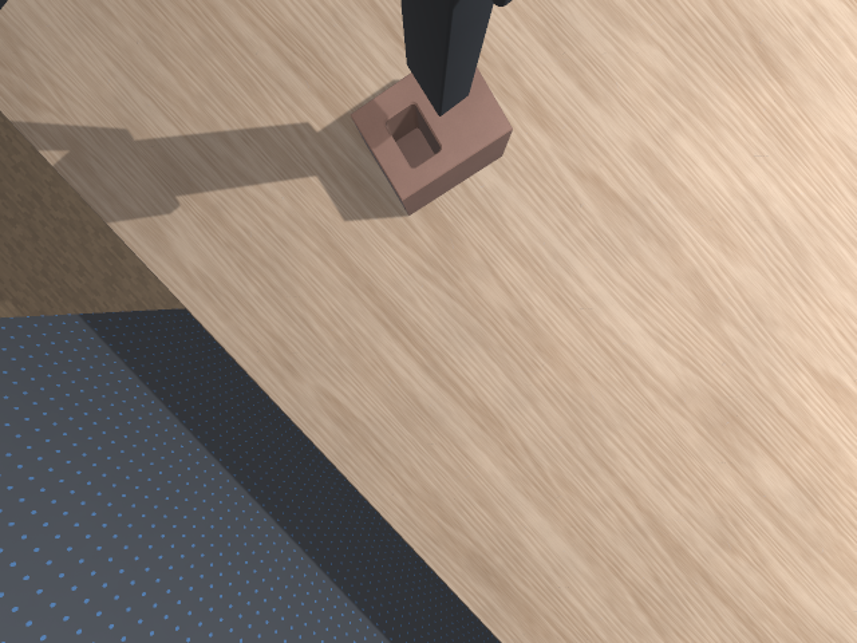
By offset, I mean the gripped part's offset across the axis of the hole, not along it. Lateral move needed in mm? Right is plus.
-17.0 mm
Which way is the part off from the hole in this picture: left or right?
right
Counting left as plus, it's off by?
-17.0 mm
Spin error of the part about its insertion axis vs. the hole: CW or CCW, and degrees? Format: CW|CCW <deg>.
CCW 3
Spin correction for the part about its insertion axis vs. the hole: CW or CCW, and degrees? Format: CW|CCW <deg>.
CW 3
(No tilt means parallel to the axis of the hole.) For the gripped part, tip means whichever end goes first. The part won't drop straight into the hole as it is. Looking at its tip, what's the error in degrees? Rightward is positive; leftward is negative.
-3°
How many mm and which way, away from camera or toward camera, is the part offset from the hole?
8.5 mm away from the camera.
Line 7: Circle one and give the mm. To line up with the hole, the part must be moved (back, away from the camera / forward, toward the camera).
Forward, toward the camera, 8.5 mm
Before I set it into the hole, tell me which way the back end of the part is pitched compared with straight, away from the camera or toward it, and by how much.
Toward the camera by 7°
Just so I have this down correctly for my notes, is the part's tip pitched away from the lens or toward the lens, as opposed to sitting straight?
Away
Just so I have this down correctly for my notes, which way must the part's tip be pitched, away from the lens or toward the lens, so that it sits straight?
Toward
